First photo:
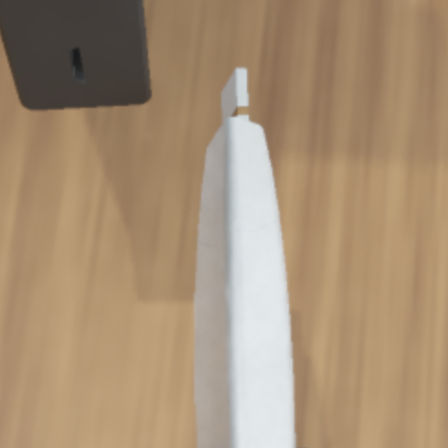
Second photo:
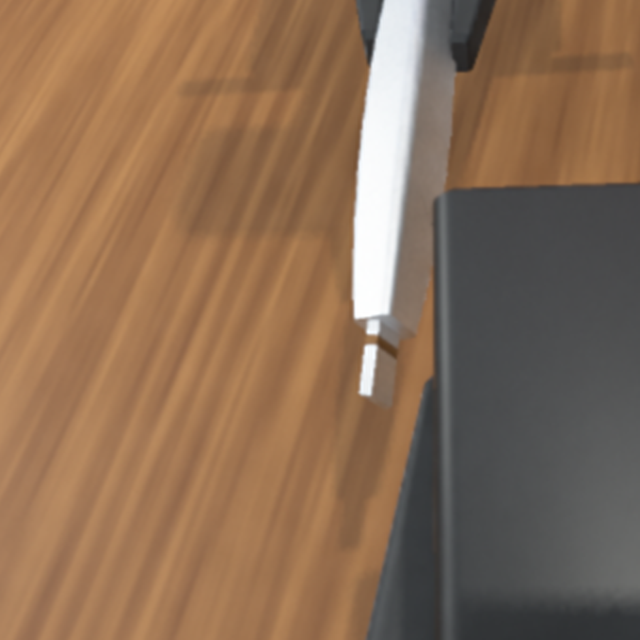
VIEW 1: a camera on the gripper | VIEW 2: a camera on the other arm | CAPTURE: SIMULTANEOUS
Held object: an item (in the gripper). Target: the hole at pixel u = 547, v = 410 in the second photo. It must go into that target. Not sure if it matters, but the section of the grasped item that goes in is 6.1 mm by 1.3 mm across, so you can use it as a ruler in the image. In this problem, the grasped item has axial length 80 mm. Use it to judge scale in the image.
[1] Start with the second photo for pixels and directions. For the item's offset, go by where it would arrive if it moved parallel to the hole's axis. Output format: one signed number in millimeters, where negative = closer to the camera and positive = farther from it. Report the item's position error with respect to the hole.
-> 3
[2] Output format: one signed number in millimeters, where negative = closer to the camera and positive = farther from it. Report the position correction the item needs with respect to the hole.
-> -3
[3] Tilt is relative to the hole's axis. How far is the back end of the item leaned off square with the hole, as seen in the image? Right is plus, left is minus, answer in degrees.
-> 5°
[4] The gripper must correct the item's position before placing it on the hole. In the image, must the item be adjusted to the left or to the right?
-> To the right
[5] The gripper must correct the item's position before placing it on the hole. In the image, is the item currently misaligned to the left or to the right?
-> To the left
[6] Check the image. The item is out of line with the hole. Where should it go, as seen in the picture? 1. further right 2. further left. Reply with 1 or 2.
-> 1
